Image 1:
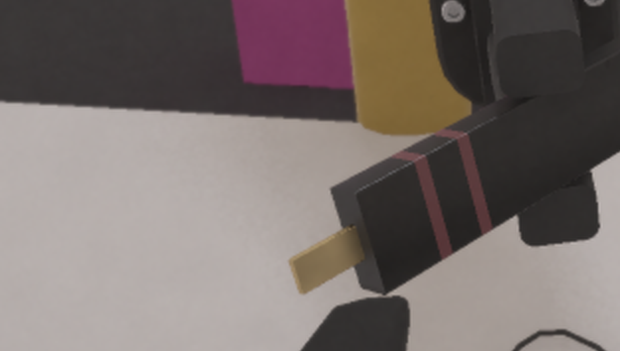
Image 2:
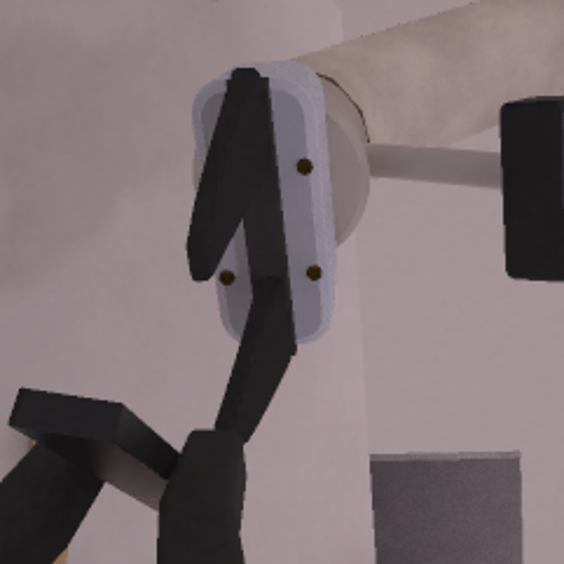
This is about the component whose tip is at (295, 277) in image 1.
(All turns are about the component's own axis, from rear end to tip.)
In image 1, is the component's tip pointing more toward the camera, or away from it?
toward
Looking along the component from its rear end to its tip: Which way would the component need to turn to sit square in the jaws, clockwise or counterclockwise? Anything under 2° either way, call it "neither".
counterclockwise
